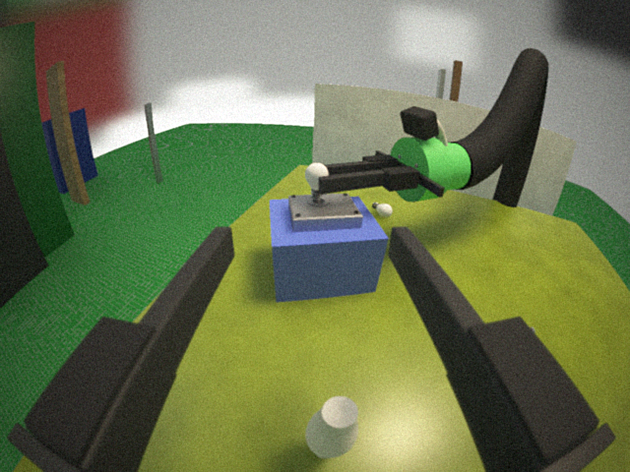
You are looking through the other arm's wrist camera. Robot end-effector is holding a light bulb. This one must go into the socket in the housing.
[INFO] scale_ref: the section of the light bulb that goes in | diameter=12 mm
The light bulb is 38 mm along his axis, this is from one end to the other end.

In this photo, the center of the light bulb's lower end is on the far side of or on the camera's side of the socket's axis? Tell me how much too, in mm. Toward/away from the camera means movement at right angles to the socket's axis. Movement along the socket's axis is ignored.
Hard to tell from this view: somewhere between 0.0 mm and 11.0 mm to the far side. A closer look or another angle would help.
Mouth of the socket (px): (318, 200)
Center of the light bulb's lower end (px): (316, 197)
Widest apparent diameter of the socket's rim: 12 px
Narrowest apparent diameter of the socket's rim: 5 px
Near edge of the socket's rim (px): (318, 203)
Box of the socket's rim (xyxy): [312, 198, 324, 203]
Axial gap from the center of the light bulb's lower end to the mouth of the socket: 2.0 mm
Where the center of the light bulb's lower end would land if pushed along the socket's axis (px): (316, 199)
